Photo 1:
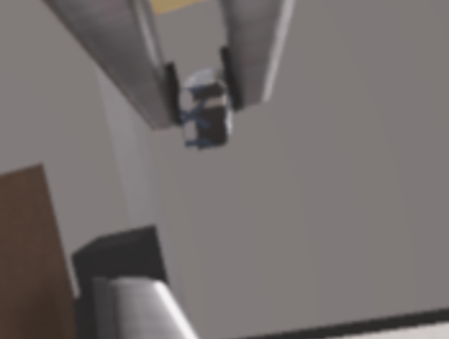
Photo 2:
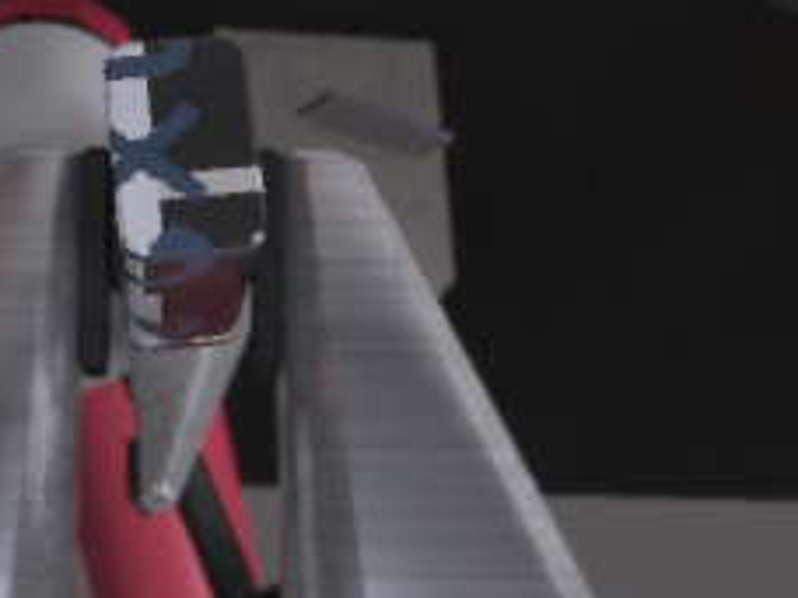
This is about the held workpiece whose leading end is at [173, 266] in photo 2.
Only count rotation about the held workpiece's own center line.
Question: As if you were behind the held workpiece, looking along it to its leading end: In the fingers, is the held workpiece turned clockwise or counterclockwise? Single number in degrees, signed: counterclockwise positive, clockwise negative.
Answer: 6
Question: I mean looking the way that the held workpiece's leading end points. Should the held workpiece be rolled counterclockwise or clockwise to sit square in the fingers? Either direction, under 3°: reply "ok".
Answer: Clockwise
